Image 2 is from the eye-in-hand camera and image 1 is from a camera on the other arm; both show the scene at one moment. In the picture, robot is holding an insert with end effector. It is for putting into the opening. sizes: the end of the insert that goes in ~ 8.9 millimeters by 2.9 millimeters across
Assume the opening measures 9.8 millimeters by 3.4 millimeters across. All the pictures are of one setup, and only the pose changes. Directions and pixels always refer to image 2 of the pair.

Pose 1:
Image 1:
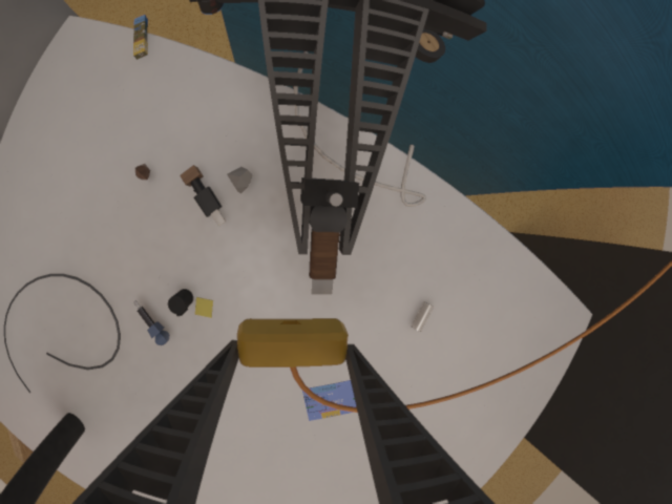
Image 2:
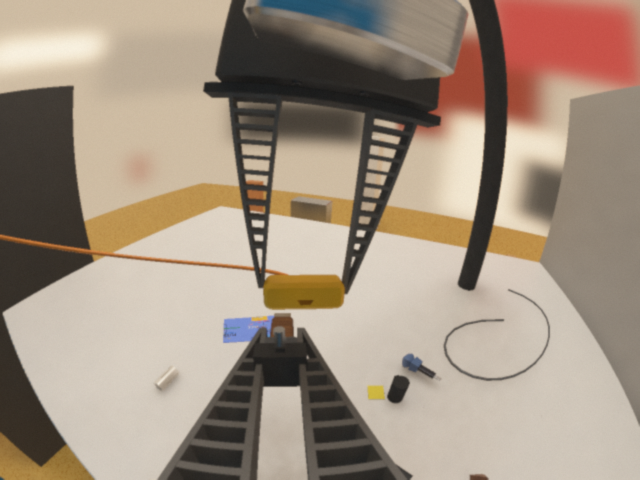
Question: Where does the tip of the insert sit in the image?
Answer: (282, 315)
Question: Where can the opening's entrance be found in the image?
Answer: (305, 302)
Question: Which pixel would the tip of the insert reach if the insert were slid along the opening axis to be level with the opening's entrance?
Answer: (283, 304)
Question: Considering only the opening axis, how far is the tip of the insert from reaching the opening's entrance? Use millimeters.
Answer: 14 mm

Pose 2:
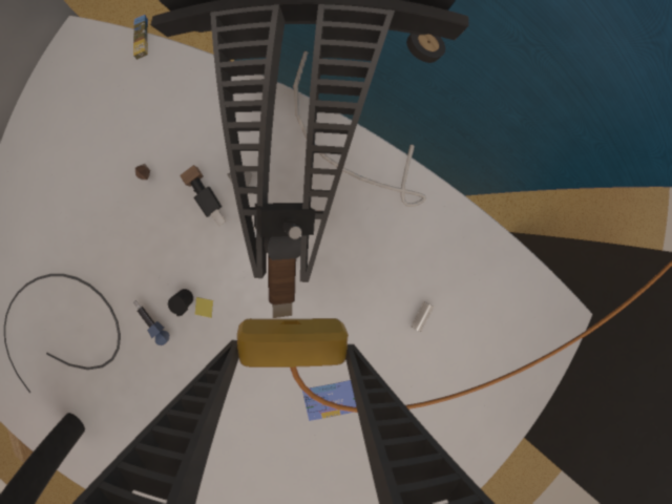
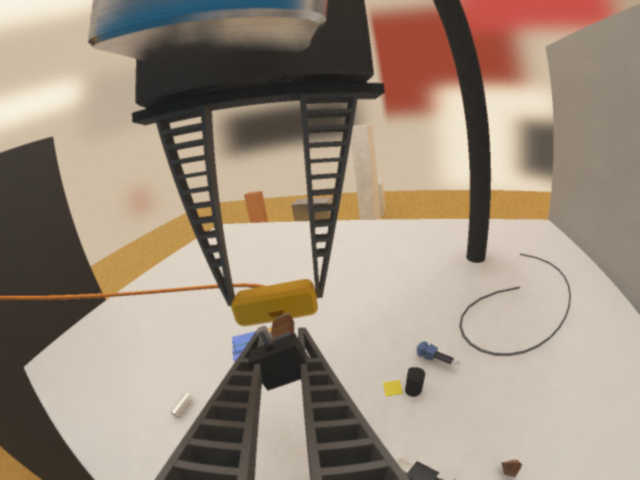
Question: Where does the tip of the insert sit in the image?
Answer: (283, 316)
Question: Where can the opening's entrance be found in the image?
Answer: (276, 314)
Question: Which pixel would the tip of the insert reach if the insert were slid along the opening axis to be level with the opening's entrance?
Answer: (283, 314)
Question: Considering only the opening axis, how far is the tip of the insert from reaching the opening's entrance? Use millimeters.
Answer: 3 mm
